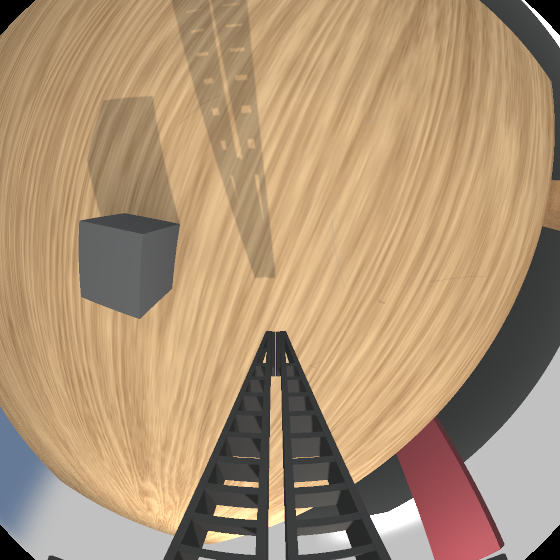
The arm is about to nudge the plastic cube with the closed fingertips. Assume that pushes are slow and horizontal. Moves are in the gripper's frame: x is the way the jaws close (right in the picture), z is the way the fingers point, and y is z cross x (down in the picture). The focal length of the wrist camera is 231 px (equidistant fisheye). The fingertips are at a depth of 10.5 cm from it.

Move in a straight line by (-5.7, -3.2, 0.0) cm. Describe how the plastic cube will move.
It slides along with almost no turn.

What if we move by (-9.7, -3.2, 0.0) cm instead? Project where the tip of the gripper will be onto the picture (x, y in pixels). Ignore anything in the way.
(91, 269)

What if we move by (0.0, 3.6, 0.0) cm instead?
(275, 389)
